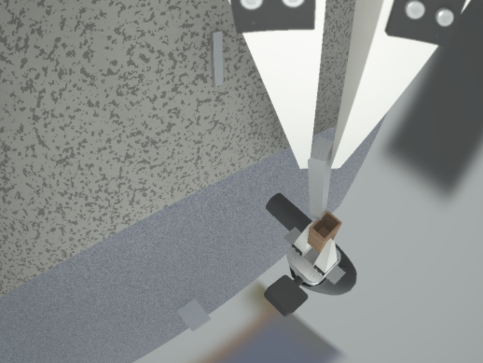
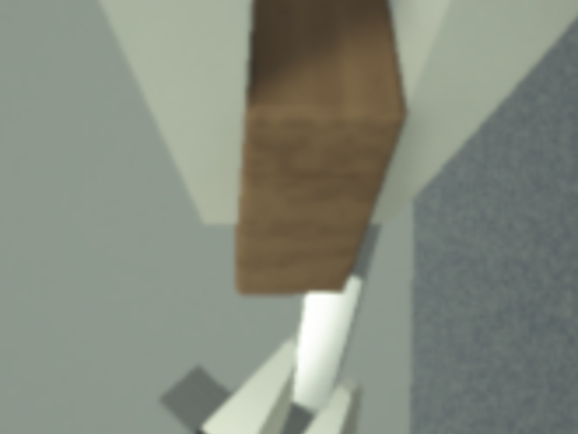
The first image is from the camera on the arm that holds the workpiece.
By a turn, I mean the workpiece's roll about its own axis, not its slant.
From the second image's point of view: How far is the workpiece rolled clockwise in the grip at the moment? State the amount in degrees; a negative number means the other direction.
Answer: -24
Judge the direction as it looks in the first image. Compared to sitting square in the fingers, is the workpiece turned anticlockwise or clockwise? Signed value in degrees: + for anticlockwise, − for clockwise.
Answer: -24
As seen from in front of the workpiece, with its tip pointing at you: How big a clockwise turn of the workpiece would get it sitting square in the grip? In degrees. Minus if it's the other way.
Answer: 24
